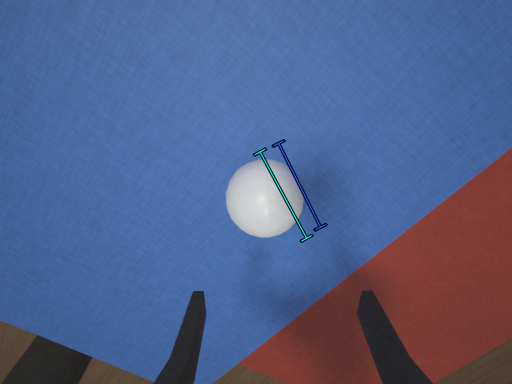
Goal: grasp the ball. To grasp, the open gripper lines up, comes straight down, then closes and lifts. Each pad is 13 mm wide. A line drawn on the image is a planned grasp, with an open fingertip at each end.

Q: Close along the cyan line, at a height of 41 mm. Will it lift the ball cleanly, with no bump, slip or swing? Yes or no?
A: No
